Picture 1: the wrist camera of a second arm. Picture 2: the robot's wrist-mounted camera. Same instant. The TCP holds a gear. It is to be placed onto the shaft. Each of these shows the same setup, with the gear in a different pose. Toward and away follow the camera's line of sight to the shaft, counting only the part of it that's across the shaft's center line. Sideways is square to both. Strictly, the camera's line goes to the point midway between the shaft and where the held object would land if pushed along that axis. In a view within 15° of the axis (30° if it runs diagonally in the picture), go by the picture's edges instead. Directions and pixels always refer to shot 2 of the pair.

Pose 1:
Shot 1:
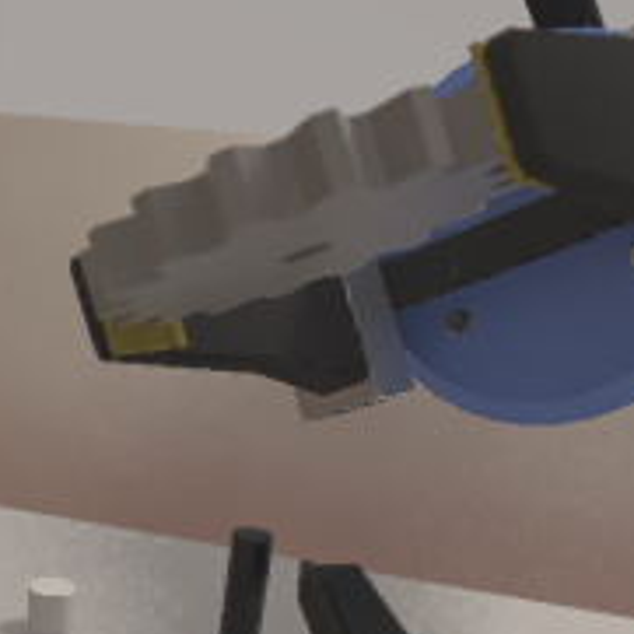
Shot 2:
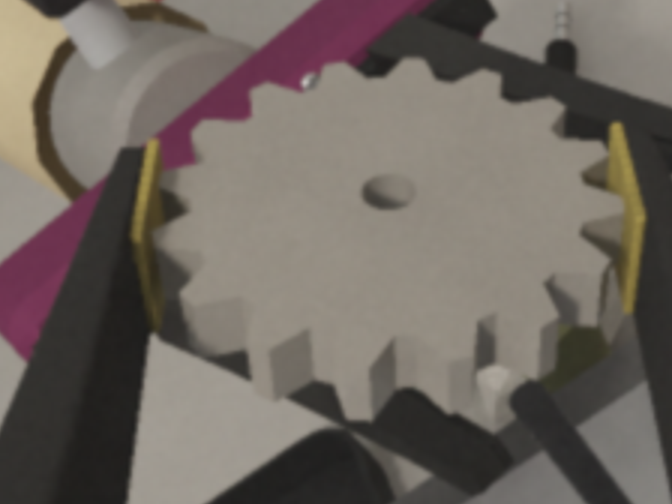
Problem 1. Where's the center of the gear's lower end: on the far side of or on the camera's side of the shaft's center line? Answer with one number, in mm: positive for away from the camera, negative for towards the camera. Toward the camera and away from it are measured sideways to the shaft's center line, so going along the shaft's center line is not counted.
-3.0
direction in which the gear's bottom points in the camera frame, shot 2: [-0.01, 0.78, 0.63]

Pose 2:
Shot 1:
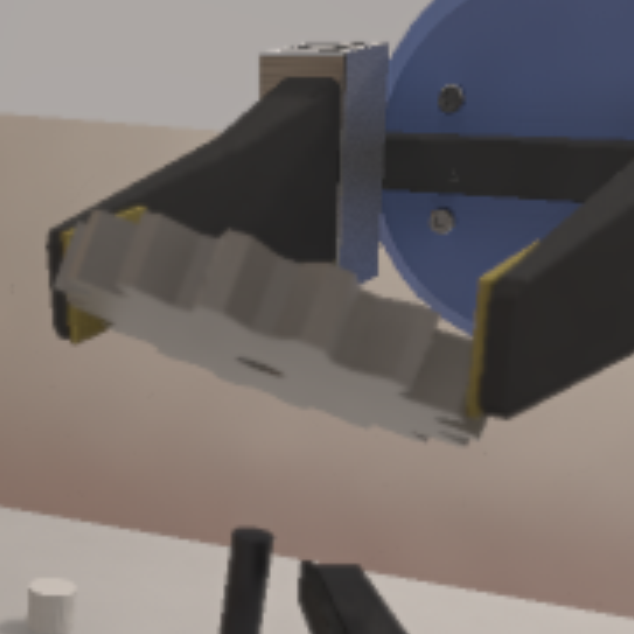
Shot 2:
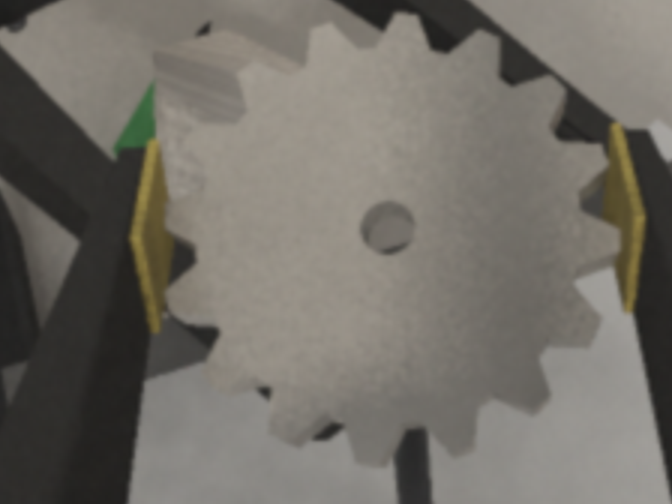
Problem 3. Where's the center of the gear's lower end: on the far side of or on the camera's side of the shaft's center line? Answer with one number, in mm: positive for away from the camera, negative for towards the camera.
3.8
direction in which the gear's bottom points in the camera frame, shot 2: [0.05, 0.28, 0.96]
